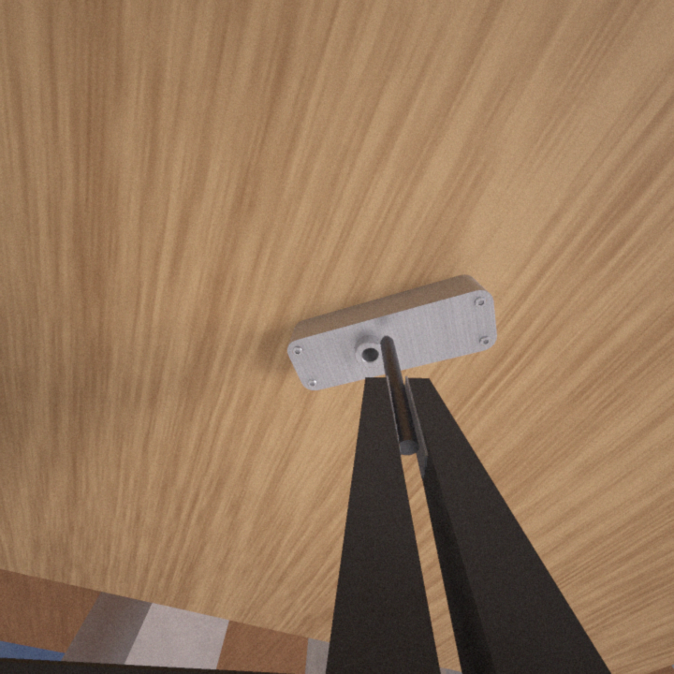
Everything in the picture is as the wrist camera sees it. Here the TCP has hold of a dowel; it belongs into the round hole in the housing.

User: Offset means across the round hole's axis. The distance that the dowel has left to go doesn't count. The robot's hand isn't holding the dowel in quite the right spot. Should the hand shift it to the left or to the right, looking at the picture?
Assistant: It should shift it to the left.
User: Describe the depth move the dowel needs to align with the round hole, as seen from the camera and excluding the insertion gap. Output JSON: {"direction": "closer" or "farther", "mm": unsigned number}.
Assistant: {"direction": "farther", "mm": 8}
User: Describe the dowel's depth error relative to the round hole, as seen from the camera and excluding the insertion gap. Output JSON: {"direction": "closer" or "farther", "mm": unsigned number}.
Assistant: {"direction": "closer", "mm": 8}
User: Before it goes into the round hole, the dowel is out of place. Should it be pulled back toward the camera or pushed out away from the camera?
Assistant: Pushed out
